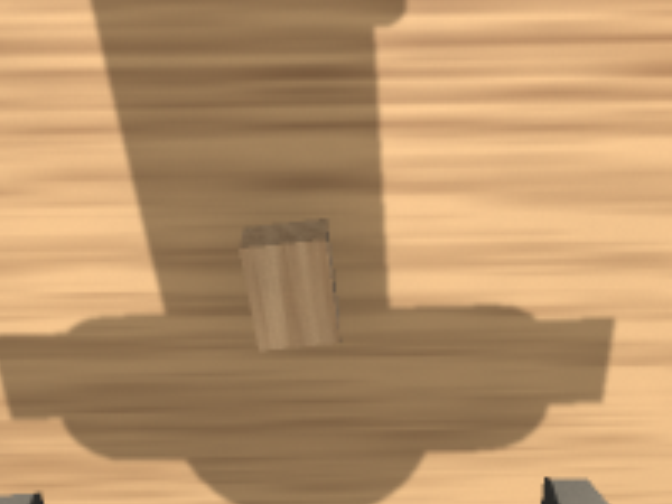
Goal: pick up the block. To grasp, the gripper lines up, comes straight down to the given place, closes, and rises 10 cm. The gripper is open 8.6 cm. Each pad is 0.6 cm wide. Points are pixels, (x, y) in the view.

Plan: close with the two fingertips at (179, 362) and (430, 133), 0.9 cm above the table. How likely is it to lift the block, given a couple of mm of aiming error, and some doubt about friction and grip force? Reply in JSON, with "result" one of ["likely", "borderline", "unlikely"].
{"result": "borderline"}
